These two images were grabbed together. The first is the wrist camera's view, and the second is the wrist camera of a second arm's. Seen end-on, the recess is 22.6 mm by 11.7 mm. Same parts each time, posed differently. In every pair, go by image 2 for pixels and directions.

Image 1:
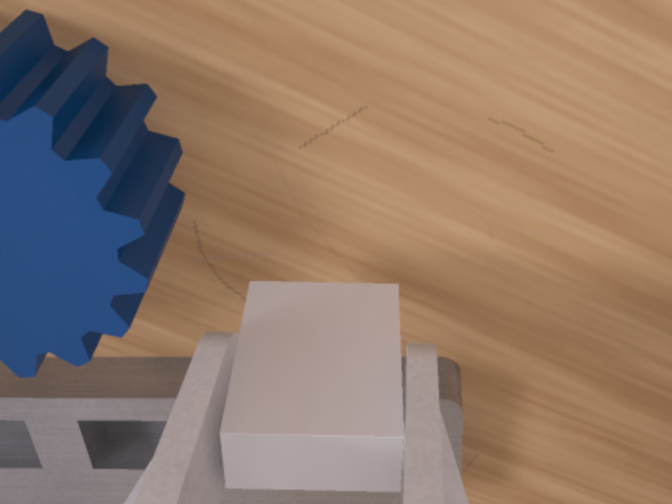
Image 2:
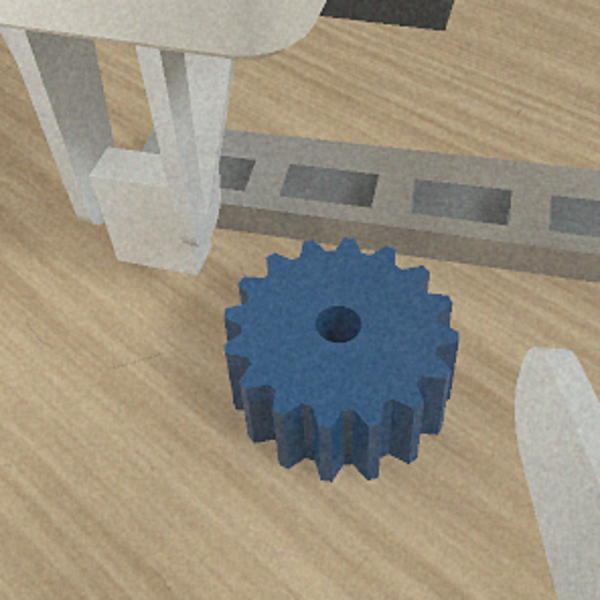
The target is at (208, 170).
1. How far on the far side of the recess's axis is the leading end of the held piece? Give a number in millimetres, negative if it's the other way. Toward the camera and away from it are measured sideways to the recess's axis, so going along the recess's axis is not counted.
-29.5
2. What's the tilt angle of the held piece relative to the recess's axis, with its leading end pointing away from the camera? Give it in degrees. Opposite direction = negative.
-1

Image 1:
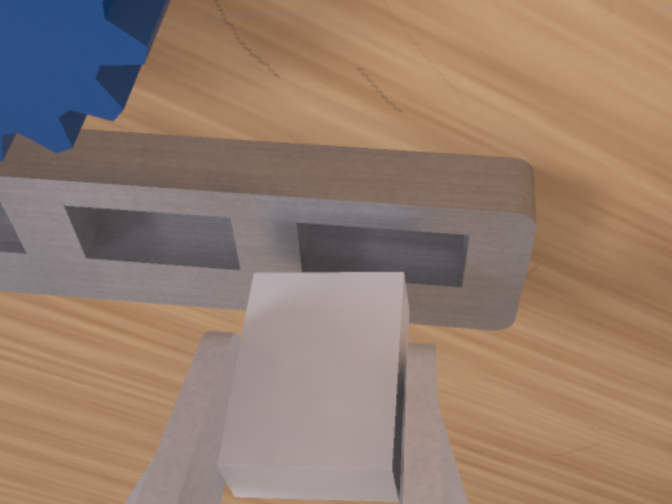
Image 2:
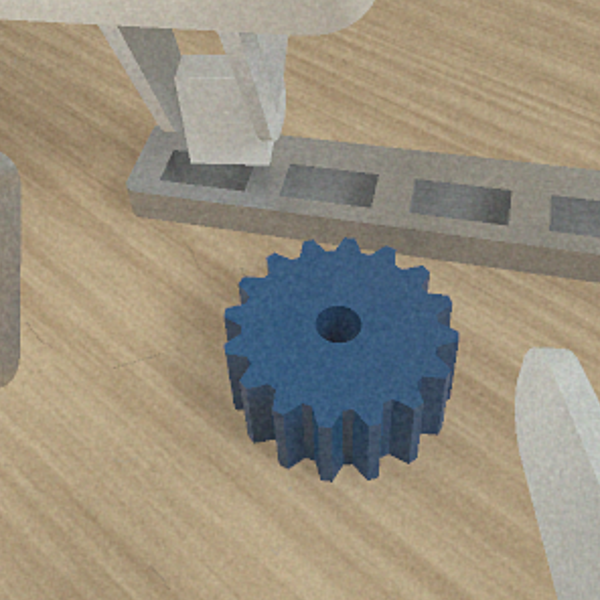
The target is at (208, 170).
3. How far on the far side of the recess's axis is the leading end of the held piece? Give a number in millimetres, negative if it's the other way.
0.5
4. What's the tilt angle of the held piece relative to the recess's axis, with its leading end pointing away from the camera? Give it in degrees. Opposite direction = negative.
0

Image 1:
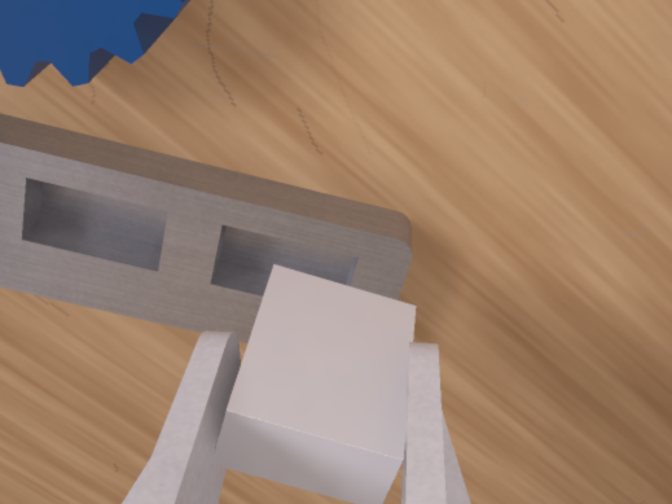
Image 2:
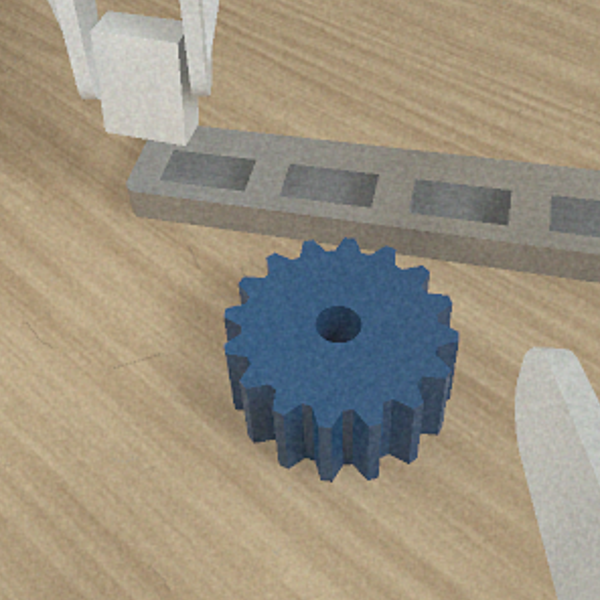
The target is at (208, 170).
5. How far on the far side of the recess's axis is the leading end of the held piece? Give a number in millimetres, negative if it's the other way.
-5.6
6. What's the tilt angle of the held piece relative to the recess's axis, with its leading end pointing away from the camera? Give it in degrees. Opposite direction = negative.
-4

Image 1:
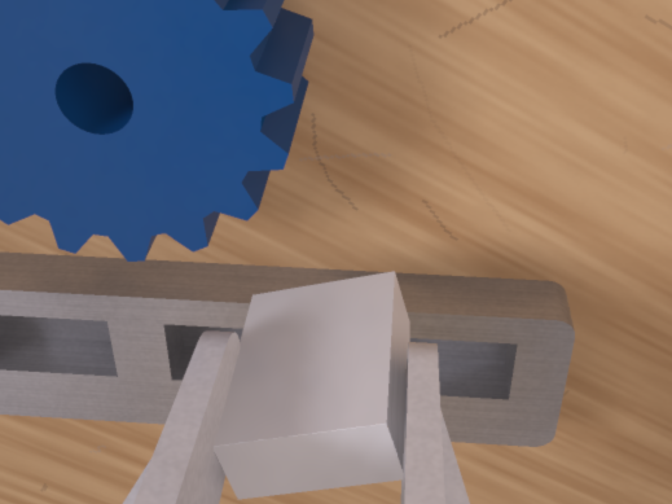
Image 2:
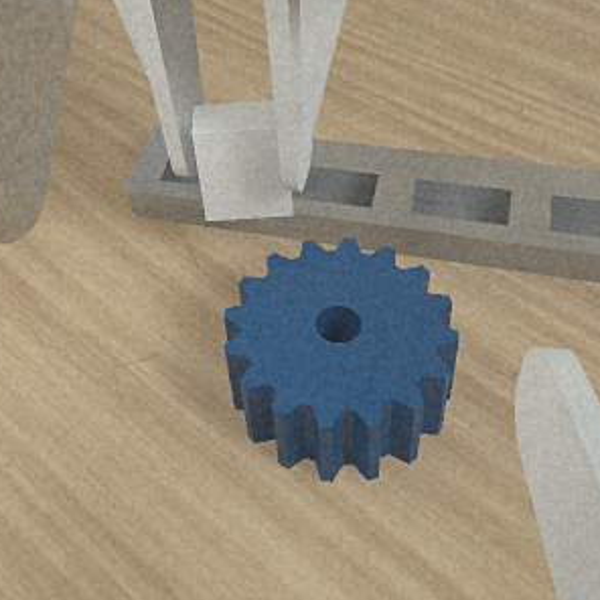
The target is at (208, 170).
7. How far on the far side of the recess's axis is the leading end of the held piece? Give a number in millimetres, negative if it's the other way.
-21.7
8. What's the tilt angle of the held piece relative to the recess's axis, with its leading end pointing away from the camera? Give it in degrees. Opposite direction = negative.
0

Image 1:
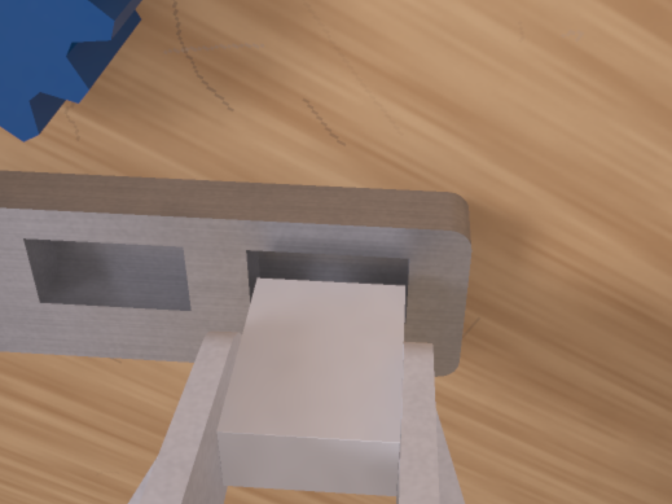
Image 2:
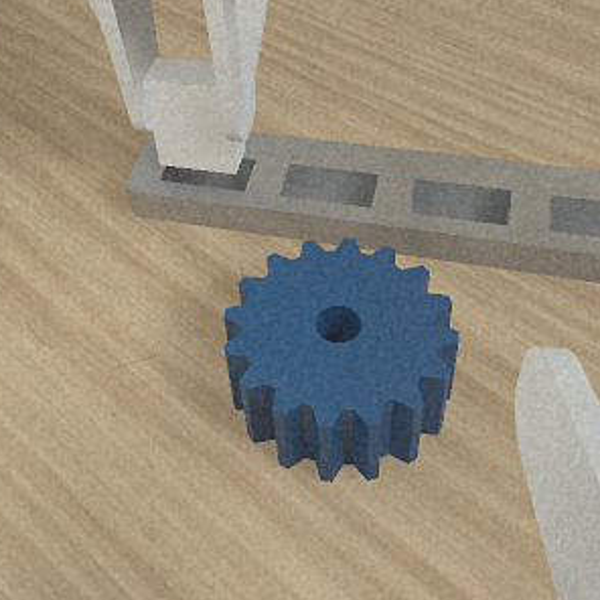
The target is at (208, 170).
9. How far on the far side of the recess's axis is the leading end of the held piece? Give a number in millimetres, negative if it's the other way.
0.4
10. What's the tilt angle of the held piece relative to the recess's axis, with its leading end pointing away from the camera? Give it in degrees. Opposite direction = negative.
0
